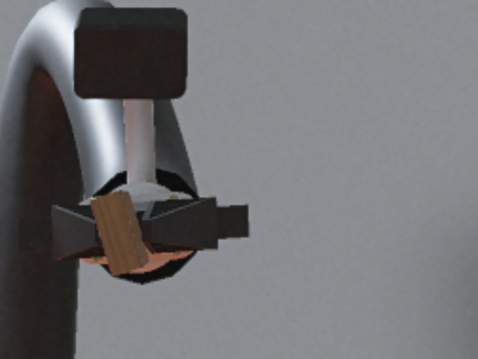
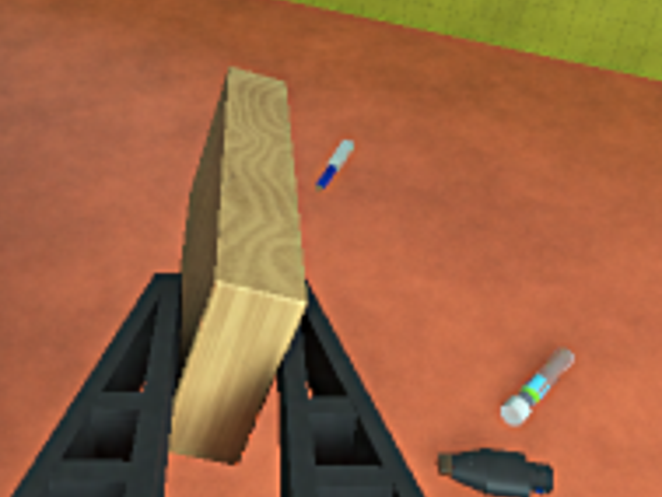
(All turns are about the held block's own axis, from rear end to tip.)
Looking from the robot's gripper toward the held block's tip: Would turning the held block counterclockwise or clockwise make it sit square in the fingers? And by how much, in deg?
15° counterclockwise

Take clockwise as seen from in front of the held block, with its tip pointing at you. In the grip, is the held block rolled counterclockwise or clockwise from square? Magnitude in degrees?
15° counterclockwise

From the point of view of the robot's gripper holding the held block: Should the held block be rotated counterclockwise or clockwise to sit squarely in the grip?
counterclockwise
